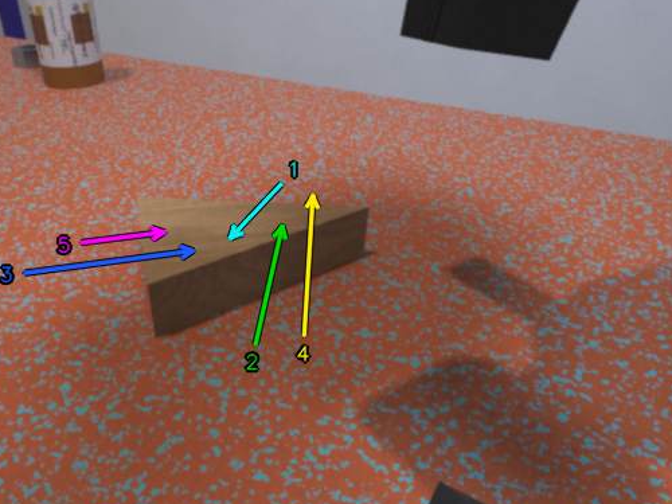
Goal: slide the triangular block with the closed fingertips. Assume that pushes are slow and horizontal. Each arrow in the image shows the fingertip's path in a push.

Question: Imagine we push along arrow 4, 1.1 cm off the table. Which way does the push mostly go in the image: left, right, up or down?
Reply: up

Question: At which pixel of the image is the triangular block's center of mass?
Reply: [222, 250]

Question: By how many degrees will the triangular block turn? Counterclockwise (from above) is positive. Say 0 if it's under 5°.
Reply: 38
